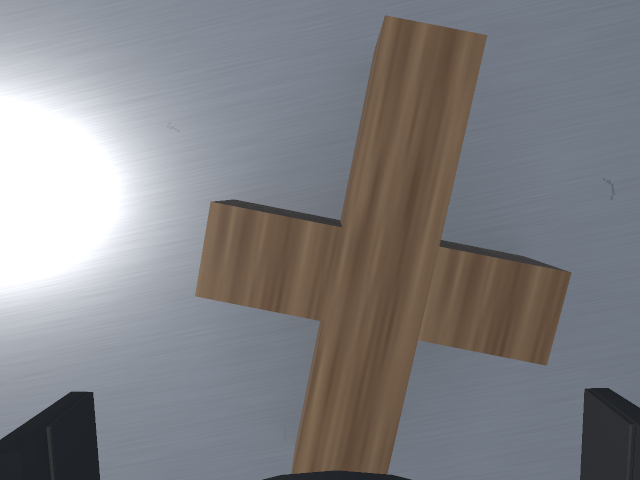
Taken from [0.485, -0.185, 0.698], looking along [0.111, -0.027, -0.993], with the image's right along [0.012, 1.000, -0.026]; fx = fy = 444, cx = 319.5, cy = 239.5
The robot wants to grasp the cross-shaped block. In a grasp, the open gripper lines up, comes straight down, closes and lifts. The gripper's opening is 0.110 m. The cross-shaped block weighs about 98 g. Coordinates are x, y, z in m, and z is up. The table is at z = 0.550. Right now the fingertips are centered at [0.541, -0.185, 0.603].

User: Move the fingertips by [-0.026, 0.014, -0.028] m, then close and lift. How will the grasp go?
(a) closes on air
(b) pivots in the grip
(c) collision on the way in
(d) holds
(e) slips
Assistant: d

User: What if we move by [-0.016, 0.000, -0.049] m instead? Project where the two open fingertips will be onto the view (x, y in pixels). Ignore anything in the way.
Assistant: [170, 311] and [501, 307]
